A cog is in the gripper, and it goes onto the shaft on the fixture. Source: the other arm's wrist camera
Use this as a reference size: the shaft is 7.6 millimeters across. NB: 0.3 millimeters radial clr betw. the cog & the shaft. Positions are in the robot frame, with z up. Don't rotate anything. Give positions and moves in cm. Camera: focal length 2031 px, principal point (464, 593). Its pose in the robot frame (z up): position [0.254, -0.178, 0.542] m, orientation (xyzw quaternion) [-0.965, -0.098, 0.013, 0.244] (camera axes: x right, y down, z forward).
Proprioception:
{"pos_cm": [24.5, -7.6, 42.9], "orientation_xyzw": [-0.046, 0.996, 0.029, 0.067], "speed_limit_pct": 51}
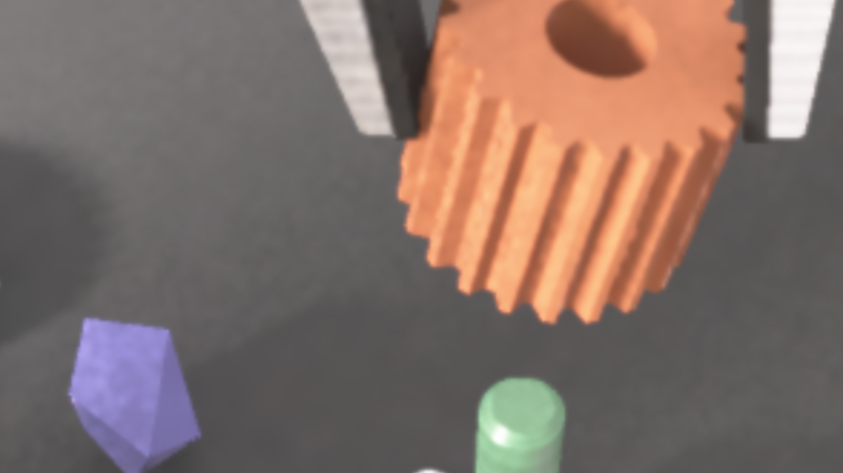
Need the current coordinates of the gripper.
[24.5, -7.6, 42.9]
